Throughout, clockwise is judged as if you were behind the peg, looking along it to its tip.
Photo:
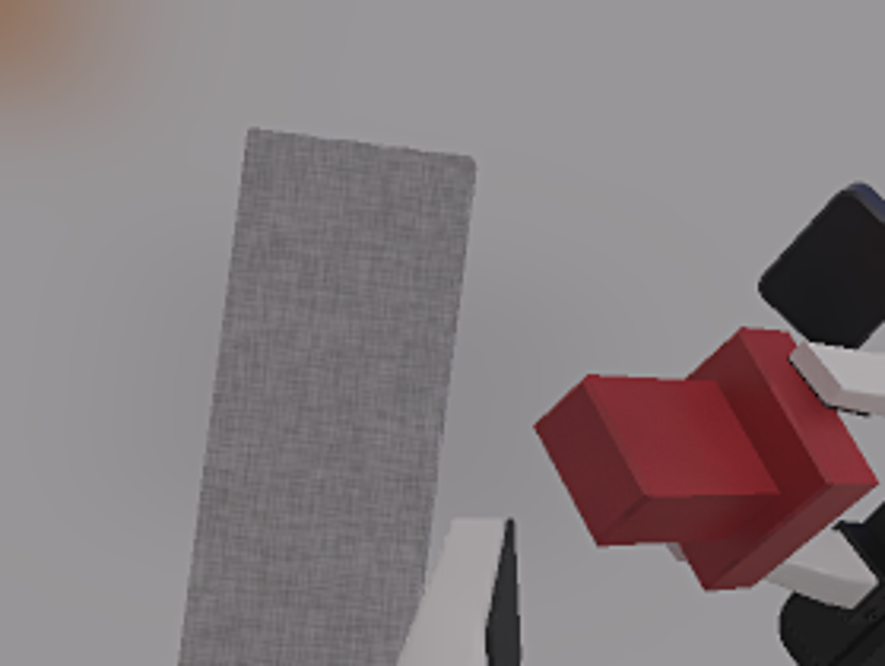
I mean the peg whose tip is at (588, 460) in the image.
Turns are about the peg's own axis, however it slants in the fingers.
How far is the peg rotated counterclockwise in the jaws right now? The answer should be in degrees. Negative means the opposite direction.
8
